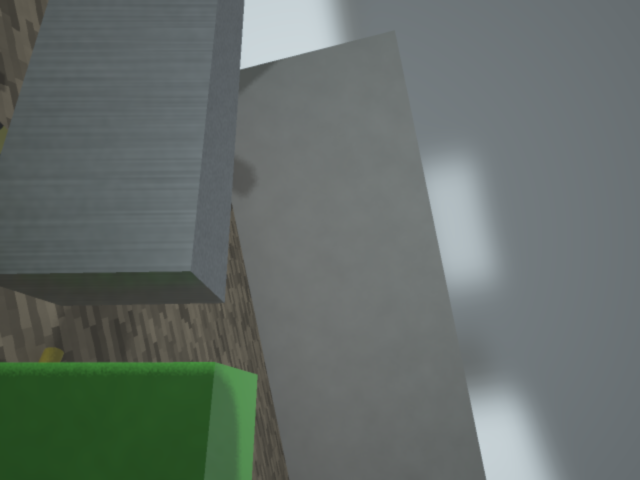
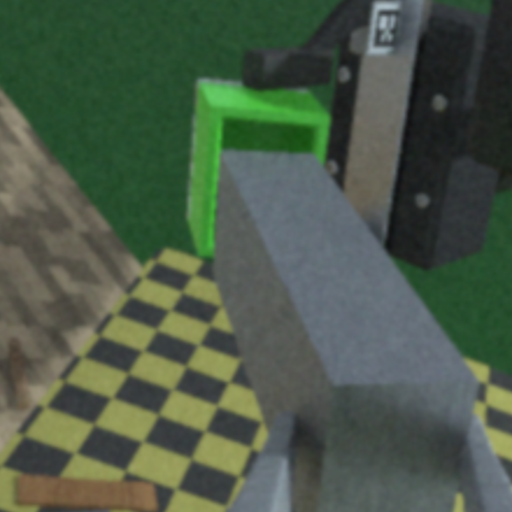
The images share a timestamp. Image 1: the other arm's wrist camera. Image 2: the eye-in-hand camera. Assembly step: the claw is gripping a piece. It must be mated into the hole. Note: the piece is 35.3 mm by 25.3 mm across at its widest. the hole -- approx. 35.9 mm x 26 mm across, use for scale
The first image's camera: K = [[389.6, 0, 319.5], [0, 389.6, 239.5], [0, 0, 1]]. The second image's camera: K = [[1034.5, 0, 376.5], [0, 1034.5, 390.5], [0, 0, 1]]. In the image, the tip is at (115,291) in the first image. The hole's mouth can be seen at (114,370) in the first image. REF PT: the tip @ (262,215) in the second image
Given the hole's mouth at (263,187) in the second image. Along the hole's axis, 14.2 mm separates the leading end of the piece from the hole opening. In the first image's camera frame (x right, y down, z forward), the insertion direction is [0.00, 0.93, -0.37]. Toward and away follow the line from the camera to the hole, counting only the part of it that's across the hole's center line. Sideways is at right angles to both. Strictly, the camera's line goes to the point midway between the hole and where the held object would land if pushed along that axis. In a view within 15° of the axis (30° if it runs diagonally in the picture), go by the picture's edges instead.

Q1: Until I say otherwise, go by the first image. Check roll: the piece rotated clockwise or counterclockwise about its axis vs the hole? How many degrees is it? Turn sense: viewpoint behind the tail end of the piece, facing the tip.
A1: 2 degrees counterclockwise

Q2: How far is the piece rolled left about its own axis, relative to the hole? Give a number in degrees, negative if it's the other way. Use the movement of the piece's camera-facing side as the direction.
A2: -2

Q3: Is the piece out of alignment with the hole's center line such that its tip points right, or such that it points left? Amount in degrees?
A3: 2 degrees right

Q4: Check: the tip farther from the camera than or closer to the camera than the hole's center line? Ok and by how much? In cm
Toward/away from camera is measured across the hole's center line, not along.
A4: 0.36 cm farther

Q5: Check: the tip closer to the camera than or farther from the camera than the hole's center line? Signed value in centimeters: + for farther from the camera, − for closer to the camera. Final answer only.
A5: 0.36

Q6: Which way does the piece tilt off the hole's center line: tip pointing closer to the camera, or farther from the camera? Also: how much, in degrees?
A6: 0 degrees

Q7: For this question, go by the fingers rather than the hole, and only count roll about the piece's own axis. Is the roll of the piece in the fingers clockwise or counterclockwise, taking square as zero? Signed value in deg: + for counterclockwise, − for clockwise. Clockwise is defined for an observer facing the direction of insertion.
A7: -7
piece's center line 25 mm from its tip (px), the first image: (135,174)
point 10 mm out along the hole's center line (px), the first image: (125,311)
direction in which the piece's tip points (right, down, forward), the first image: [0.02, 0.94, -0.35]
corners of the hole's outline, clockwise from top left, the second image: (222,119), (316,128), (300,249), (212,244)
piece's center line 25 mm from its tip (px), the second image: (280,250)
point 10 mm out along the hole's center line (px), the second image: (269,198)
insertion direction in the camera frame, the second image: [-0.25, -0.48, 0.84]
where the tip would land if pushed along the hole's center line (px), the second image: (254,199)
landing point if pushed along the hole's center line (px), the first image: (100,370)

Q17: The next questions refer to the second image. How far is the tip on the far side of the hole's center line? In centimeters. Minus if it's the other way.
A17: 0.19

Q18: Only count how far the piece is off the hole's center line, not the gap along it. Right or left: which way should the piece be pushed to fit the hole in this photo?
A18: It should be pushed to the right.

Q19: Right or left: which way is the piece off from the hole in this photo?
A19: It's off to the left.
